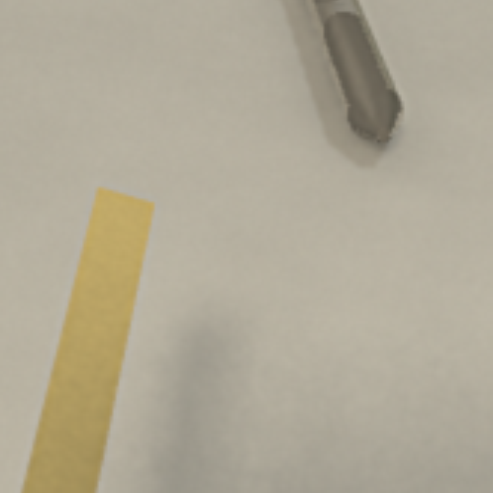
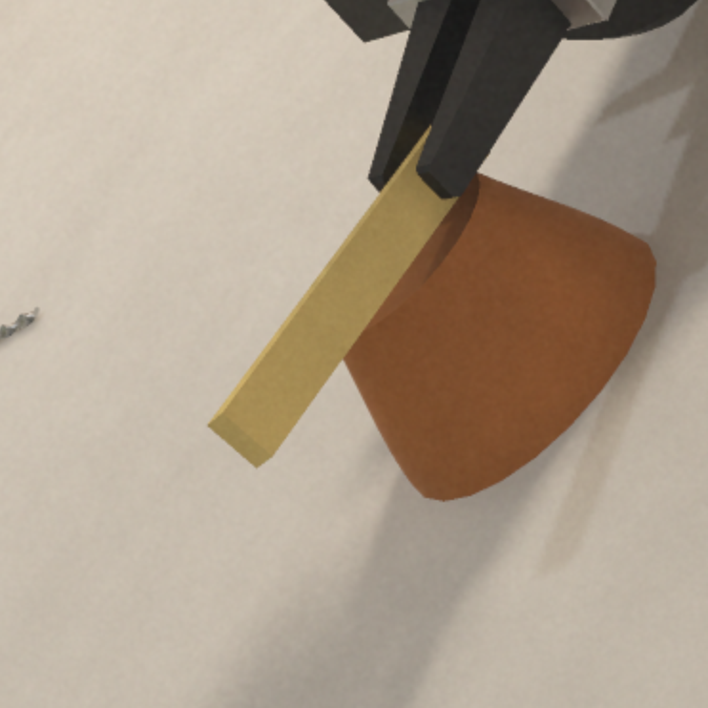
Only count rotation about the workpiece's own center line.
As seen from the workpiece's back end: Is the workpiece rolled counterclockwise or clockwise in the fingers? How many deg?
Clockwise, 20.9°
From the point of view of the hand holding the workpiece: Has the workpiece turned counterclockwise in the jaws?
No
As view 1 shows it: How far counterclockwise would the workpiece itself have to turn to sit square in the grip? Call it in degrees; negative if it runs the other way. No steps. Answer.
+20.9
